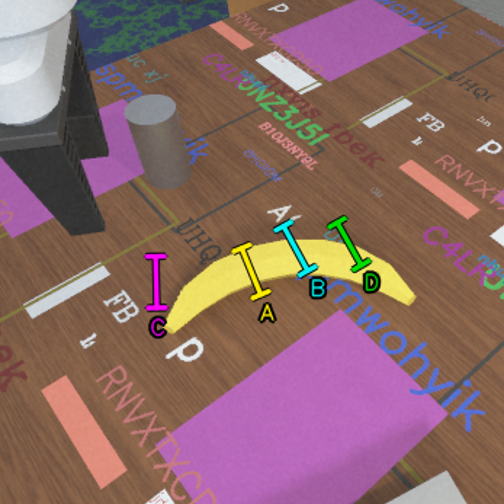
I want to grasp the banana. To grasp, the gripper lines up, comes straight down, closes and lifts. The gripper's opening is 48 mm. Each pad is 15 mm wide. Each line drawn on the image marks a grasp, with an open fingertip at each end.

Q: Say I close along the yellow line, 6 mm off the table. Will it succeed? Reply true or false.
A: true
